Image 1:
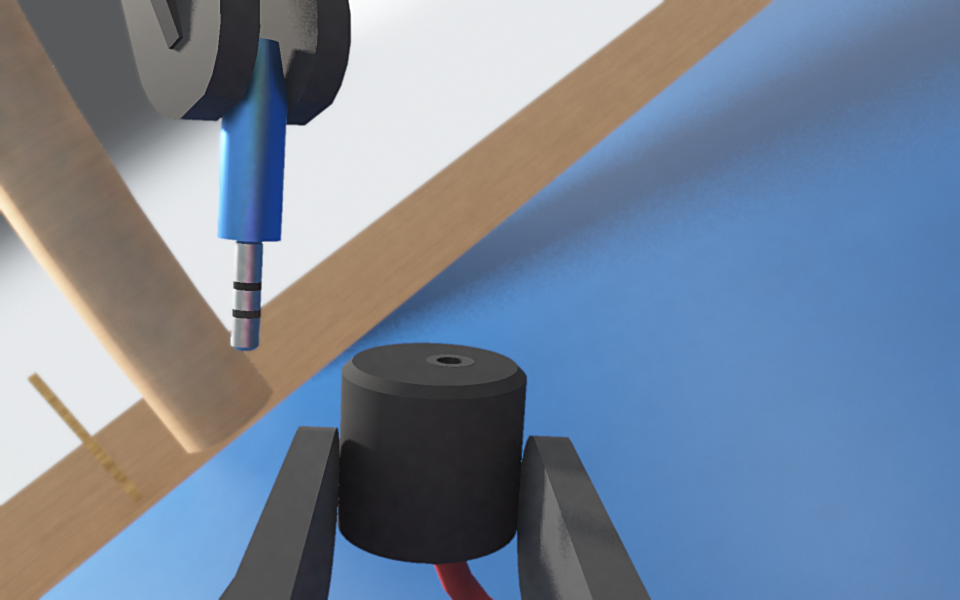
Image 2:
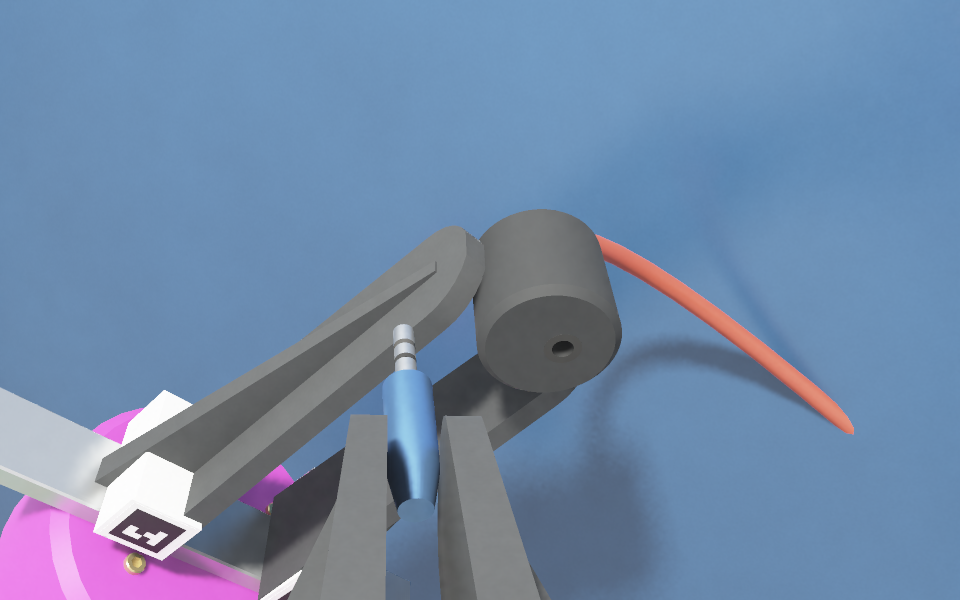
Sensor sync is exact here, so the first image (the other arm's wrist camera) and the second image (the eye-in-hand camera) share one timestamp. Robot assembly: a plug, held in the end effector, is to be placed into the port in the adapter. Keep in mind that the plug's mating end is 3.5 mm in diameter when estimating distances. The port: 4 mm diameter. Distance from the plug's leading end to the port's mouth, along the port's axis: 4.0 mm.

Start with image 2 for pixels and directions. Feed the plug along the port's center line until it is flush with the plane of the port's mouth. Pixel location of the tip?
[403, 314]
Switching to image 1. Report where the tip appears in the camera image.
[245, 349]
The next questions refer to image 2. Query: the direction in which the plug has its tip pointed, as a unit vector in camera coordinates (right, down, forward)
[-0.11, -0.62, 0.78]
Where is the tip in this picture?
[403, 330]
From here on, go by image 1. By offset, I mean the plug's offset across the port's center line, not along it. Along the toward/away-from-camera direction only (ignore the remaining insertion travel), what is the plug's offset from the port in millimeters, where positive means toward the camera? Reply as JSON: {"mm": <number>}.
{"mm": 11.4}
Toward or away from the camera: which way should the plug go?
Away from the camera
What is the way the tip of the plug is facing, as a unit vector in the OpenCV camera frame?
[-0.07, 0.99, 0.13]
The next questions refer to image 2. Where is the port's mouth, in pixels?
[562, 348]
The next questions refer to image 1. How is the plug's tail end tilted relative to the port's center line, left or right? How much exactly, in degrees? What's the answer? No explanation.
right, 1°
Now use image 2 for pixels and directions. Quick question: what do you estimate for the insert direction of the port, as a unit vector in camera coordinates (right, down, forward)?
[-0.06, -0.64, 0.77]
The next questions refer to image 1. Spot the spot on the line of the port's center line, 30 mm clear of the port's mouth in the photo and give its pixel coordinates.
[460, 149]
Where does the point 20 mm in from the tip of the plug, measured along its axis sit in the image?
[251, 190]
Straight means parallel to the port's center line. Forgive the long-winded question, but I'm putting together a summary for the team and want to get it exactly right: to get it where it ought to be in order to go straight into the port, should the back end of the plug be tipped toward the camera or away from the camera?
Toward
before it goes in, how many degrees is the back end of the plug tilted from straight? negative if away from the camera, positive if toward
-3°
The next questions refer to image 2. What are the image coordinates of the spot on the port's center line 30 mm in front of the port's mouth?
[587, 480]
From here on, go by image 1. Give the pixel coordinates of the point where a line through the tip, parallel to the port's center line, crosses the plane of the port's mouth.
[244, 379]
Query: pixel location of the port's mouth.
[450, 360]
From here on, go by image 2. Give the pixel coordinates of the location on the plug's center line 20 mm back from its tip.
[409, 415]
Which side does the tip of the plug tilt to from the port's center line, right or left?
left
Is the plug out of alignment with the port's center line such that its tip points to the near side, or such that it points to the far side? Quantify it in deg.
far side, 1°
